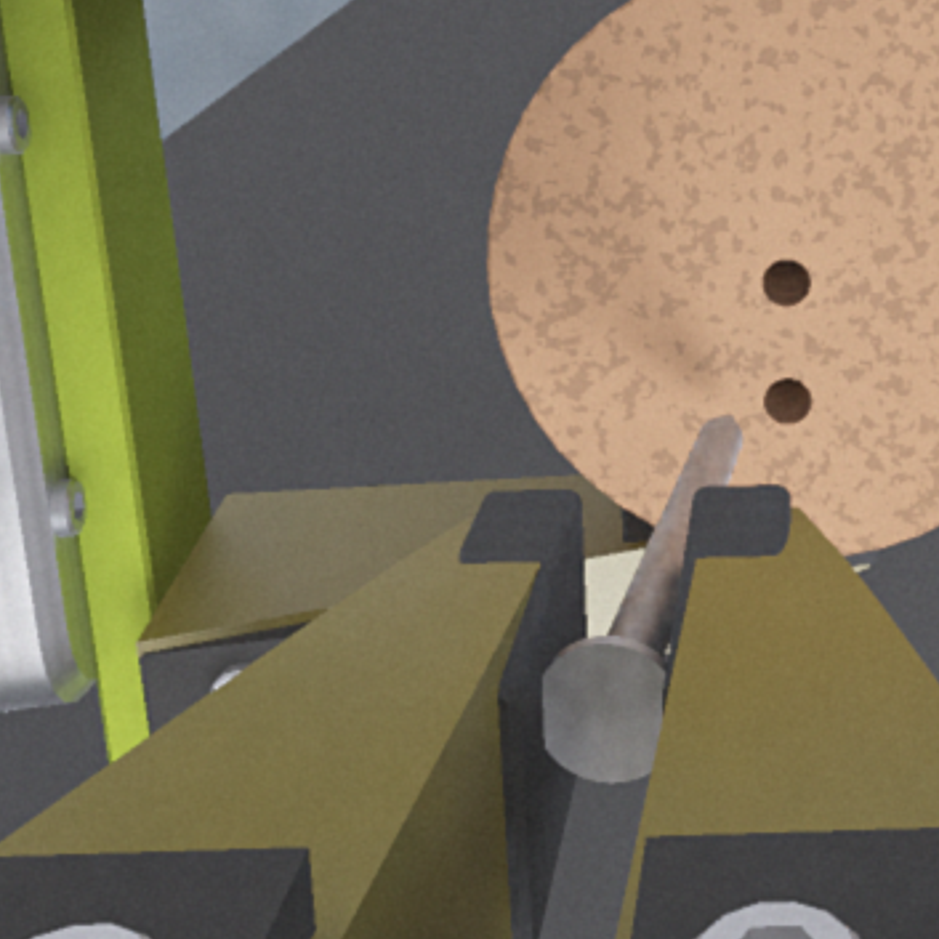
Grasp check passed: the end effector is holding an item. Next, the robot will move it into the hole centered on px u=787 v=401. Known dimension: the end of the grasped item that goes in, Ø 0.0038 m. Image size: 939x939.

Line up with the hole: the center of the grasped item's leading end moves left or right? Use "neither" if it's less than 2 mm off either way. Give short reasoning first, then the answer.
Leading end at (729, 416), hole at (787, 401)
Gap along the axis ≈ 2.7 mm
Pushed straight in, it lands at (731, 406)
Its miss has a component of 56.1 px left
Scale that way ≈ 11.22 px/mm
Offset = 56.1 / 11.22 = 5.0 mm
So: right
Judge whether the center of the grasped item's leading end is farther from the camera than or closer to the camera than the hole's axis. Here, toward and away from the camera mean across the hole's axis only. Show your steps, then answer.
Leading end at (729, 416), hole at (787, 401)
Gap along the axis ≈ 2.7 mm
Pushed straight in, it lands at (731, 406)
Its miss has a component of 8.8 px farther from the camera
Scale that way ≈ 10.77 px/mm
Offset = 8.8 / 10.77 = 0.8 mm
So: farther
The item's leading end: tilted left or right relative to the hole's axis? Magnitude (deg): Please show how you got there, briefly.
Leading end at (729, 416)
50 mm back along its center line: (610, 706)
If it were straight, that would be at (692, 707)
The difference has a component of 81.6 px left
At about 17.87 px/mm, that's 81.6 / 17.87 = 4.6 mm
Its back end leans asin(4.6 / 50) = 5° that way, so its leading end points right
So: right, 5°
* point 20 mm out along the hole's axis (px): (786, 484)
